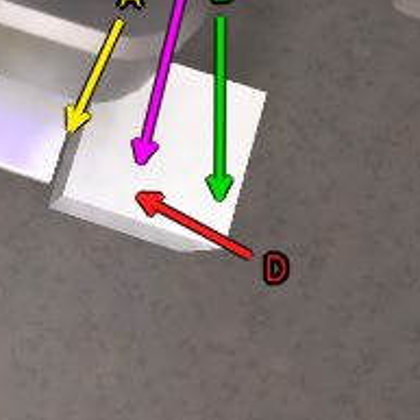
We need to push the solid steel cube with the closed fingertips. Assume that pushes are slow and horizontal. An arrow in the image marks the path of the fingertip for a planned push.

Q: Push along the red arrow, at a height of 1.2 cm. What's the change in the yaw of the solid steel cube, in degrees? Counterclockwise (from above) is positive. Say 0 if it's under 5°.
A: -17
